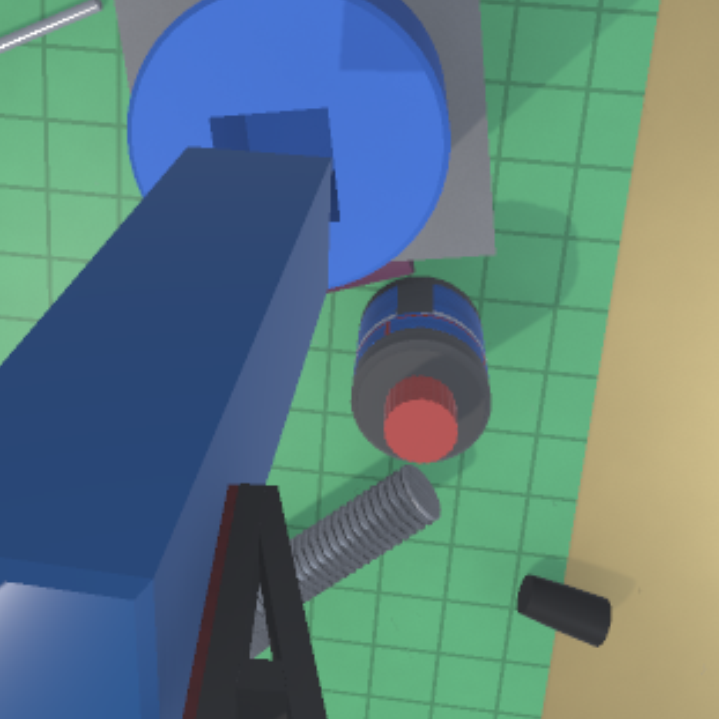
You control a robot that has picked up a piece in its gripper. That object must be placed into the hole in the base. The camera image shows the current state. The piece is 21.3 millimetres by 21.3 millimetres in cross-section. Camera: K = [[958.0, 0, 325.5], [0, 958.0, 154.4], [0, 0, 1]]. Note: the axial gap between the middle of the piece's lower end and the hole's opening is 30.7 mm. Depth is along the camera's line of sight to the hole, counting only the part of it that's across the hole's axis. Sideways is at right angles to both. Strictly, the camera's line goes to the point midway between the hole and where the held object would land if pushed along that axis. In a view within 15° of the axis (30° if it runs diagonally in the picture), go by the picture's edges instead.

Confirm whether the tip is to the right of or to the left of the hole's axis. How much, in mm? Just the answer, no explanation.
right, 0.9 mm
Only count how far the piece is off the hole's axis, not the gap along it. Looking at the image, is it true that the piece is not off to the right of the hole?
No
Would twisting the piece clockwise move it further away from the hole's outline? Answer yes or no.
Yes
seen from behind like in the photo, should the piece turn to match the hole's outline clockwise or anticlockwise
anticlockwise
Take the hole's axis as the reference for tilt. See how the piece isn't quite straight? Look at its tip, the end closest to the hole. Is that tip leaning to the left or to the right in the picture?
Right
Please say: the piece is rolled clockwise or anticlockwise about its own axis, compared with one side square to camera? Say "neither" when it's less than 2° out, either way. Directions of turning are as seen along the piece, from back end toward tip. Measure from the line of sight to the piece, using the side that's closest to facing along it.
anticlockwise
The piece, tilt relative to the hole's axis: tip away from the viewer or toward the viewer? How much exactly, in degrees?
toward, 4.2°
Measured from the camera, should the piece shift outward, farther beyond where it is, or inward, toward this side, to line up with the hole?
Outward
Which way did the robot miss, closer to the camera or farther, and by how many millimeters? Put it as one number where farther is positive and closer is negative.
-3.3 mm
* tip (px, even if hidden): (260, 216)
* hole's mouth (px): (275, 169)
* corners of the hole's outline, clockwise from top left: (208, 117), (327, 107), (340, 221), (225, 229)
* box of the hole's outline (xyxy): [208, 107, 340, 229]
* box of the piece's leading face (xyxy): [196, 150, 325, 279]
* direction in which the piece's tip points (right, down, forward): [0.15, -0.34, 0.93]
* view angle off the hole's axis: 19.8°
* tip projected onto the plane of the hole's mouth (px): (287, 156)
